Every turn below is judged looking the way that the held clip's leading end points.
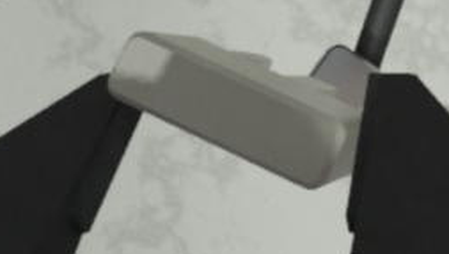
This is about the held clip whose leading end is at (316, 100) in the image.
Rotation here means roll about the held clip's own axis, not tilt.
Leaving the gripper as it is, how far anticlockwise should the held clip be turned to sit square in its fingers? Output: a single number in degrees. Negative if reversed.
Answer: 22.5
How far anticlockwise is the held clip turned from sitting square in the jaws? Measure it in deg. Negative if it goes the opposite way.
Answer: -22.5
